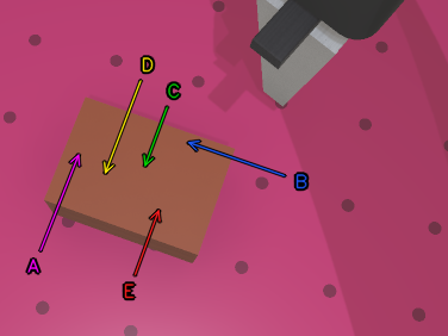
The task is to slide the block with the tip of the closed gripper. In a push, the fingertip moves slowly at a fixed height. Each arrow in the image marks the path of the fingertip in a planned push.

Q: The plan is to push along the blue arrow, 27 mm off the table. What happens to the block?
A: It slides, and turns counterclockwise by about 20° (seen from above).

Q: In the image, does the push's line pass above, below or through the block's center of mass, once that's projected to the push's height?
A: Above it

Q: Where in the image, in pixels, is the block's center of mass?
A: [140, 182]

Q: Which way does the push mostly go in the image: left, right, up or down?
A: left

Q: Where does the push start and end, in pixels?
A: From [284, 175] to [189, 142]
